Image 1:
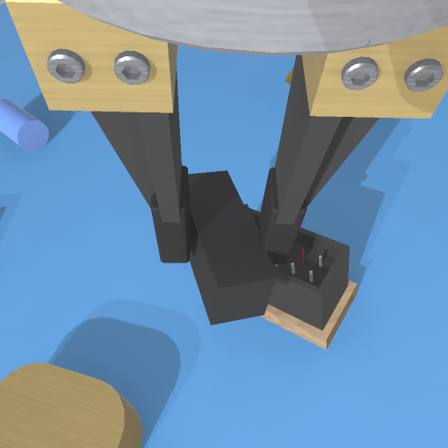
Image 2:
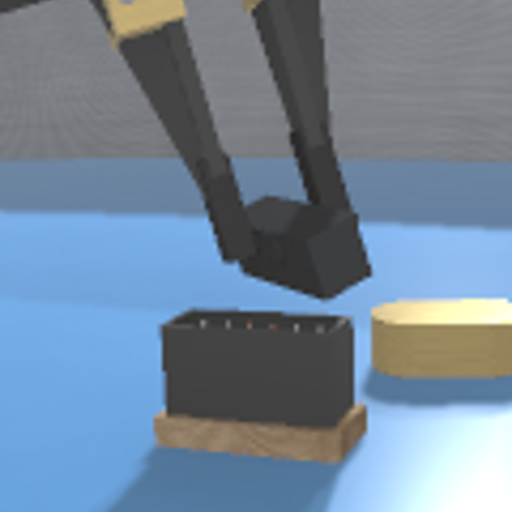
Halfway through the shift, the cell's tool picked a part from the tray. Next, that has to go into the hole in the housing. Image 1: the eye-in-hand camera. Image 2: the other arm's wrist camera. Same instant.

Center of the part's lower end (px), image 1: (216, 263)
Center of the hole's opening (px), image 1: (270, 242)
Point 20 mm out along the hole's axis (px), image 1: (262, 199)
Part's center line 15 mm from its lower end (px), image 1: (222, 225)
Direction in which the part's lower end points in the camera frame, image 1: [-0.12, 0.70, 0.70]
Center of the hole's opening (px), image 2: (256, 320)
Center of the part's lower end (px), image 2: (305, 274)
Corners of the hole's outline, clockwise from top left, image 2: (168, 323), (194, 309), (344, 317), (325, 332)
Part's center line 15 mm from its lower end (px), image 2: (287, 221)
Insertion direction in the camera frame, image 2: [0.05, 0.96, 0.26]
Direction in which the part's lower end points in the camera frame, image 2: [0.33, 0.85, 0.40]
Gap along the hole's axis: 7.8 mm
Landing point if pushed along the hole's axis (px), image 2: (306, 305)
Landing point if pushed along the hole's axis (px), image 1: (221, 277)

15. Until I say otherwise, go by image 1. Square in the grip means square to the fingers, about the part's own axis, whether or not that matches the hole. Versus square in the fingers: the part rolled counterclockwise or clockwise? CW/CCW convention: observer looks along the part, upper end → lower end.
Counterclockwise

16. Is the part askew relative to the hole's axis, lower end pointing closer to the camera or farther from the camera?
Closer

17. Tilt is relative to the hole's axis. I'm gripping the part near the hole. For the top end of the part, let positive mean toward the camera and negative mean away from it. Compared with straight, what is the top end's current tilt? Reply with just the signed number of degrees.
-3.4

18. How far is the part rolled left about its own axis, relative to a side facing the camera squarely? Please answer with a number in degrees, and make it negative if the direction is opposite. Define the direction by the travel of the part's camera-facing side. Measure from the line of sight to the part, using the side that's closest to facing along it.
-24.2

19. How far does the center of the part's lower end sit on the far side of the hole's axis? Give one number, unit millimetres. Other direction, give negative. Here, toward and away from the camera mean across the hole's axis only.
-7.9

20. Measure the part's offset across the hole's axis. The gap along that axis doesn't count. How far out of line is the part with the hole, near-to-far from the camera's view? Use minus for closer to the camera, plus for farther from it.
-7.9 mm

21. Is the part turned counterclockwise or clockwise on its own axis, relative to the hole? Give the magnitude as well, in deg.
Clockwise, 38.5°

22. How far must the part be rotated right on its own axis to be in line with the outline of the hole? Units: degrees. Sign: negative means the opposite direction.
38.5

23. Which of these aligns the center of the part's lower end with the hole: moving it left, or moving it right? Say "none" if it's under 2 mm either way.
Right

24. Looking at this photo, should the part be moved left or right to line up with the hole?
It should be moved right.

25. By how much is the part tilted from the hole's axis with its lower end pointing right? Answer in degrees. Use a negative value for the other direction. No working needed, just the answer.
-18.8

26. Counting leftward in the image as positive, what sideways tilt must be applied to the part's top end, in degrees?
18.8°

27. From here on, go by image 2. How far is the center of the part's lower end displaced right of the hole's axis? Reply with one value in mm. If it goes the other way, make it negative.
12.3

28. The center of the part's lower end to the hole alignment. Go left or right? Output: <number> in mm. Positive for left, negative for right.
12.3

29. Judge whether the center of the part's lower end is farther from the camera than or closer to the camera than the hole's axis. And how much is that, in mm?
Farther, 14.2 mm
